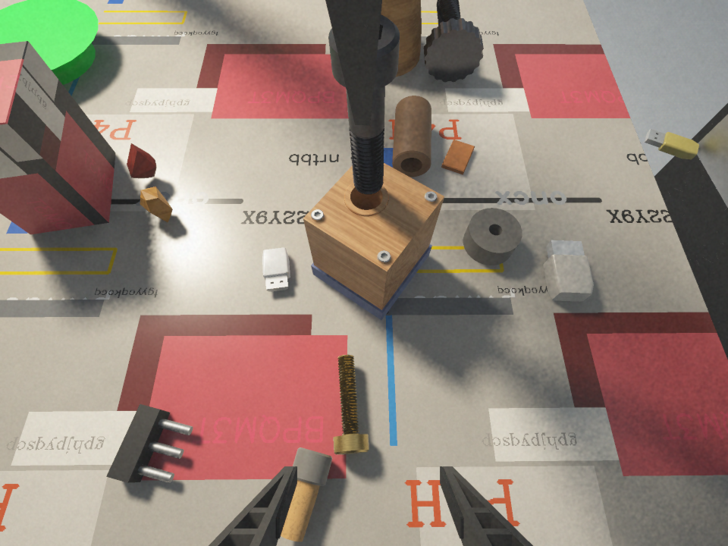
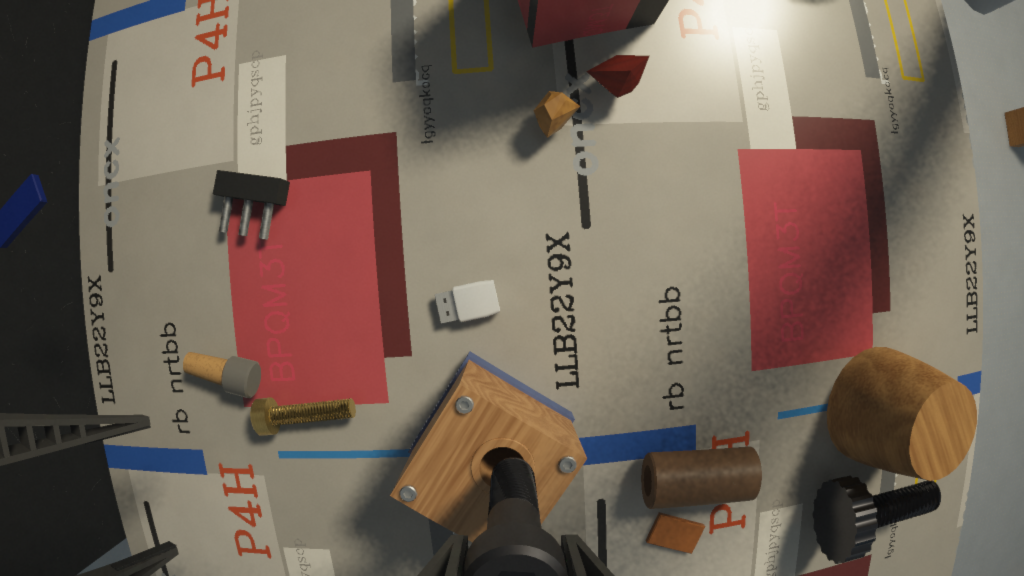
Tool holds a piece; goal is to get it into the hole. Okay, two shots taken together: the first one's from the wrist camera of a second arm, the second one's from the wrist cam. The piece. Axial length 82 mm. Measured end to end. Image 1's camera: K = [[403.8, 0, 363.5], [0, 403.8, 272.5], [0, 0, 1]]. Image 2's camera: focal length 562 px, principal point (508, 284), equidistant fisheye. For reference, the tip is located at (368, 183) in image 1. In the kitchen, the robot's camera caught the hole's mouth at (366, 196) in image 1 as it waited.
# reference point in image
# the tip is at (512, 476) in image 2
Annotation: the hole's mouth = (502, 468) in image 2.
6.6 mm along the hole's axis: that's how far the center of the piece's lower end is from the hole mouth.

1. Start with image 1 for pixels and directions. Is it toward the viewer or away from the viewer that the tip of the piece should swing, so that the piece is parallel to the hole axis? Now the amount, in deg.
0 degrees

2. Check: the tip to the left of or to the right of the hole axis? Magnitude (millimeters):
0.9 mm right

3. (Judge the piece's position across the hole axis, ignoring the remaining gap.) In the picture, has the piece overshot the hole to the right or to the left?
It has overshot to the right.

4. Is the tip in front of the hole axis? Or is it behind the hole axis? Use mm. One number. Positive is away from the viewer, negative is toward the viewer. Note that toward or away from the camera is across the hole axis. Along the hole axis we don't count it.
3.7

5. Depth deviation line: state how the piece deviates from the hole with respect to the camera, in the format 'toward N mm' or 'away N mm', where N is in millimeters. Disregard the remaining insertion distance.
away 3.7 mm

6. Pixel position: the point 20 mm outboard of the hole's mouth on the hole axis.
(366, 171)

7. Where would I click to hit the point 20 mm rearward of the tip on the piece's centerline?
(367, 157)

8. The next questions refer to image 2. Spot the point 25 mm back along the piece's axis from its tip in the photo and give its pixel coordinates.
(513, 502)

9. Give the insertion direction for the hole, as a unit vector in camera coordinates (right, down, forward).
[-0.01, -0.03, 1.00]

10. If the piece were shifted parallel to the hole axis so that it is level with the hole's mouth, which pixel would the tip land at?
(512, 470)

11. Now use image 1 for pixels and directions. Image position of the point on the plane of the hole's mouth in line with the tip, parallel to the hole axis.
(368, 190)

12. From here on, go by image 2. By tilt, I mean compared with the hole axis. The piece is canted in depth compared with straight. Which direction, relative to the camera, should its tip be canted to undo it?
Toward the camera

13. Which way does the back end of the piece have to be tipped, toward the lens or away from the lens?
Away from the lens

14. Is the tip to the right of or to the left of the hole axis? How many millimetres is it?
3.7 mm right
